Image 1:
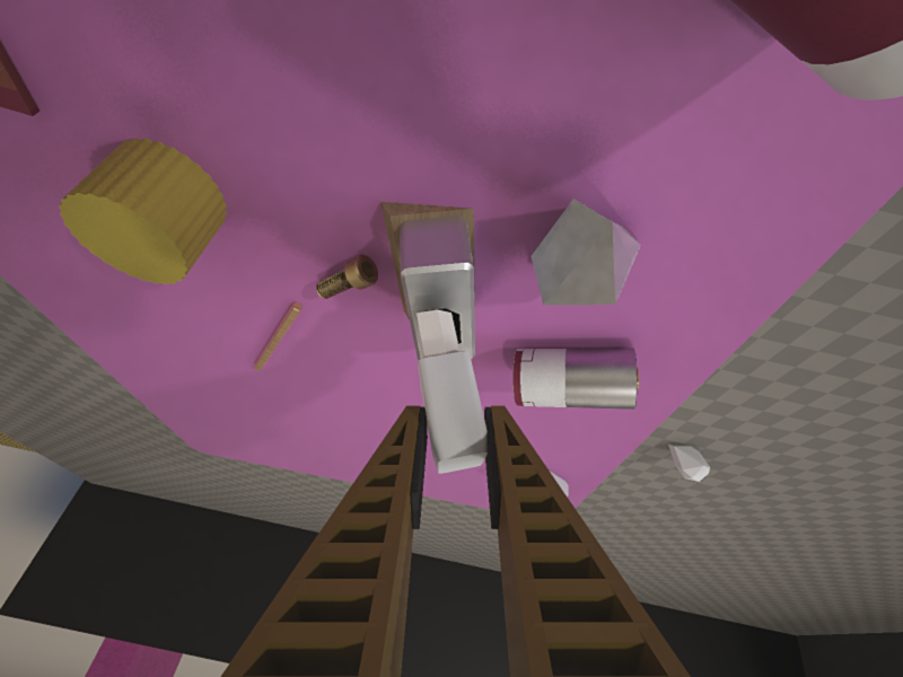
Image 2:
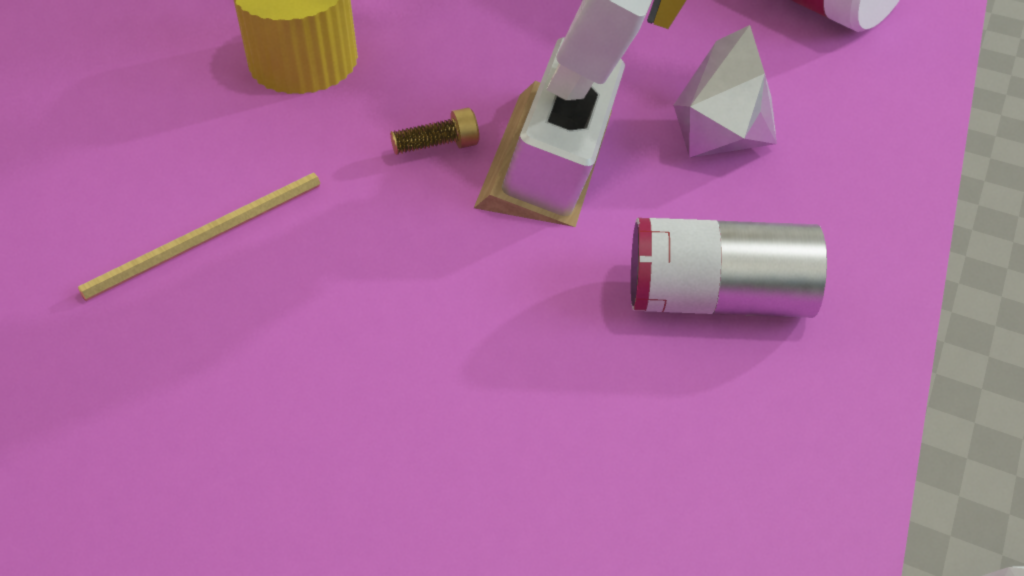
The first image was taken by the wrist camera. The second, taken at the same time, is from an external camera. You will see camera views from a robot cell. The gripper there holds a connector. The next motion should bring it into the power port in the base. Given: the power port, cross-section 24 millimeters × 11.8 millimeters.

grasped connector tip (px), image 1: (434, 326)
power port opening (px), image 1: (444, 330)
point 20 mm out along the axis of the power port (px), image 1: (448, 377)
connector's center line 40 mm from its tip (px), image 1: (457, 441)
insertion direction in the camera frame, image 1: [-0.08, -0.81, 0.57]
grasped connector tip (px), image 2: (575, 70)
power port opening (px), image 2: (574, 104)
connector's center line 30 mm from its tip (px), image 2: (611, 10)
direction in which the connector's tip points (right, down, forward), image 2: [-0.28, 0.38, 0.88]
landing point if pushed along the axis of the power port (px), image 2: (571, 82)
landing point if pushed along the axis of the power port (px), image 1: (433, 315)
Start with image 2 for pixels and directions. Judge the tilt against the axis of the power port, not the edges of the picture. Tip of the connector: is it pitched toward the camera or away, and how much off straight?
Away, 13°
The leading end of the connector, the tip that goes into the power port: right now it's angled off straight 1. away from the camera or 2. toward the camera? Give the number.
1
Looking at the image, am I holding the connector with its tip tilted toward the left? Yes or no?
Yes
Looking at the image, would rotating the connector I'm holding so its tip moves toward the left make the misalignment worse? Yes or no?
Yes
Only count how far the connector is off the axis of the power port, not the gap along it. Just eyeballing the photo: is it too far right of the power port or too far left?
It's too far left.
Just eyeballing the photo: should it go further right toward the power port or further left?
It should go further right.
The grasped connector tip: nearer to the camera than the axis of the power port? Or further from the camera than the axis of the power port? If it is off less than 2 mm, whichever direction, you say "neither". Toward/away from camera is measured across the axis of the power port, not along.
further
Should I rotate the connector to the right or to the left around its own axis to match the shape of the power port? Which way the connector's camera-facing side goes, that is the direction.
right
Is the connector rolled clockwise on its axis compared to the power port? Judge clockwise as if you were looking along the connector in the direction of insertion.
yes
